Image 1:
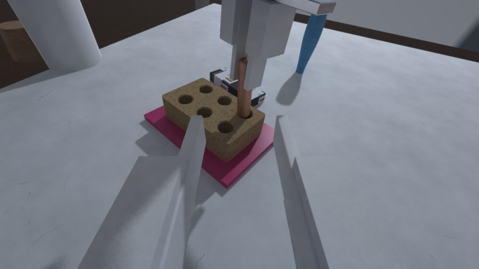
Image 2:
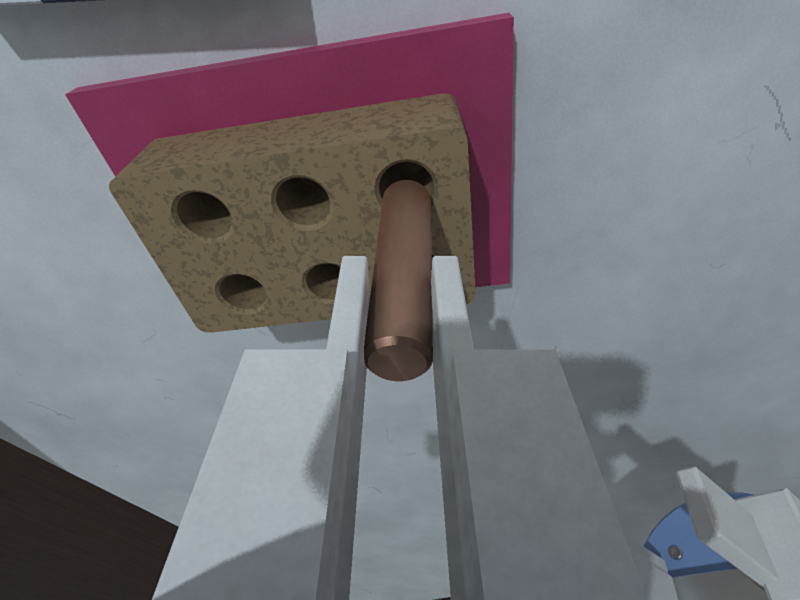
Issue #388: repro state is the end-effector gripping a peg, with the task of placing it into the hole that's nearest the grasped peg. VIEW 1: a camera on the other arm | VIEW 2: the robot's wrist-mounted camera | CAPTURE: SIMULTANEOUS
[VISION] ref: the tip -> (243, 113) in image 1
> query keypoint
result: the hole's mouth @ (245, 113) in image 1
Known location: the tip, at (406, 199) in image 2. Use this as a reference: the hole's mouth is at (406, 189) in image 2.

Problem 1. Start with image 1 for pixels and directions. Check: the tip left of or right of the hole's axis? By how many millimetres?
2 mm left
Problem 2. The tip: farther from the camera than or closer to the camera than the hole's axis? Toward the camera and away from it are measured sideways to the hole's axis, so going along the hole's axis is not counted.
Closer
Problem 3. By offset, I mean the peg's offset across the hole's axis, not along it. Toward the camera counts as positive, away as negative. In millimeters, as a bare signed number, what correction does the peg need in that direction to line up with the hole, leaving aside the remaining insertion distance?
-2
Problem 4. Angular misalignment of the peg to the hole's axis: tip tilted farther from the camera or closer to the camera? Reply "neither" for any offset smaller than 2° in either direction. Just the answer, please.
neither
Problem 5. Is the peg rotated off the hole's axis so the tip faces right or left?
Right
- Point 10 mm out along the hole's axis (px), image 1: (246, 105)
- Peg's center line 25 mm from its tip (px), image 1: (244, 94)
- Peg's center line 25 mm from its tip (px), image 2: (403, 253)
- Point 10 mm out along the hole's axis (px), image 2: (406, 207)
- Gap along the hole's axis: 1 mm
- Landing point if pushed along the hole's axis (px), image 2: (406, 198)
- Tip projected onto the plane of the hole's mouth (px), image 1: (243, 114)
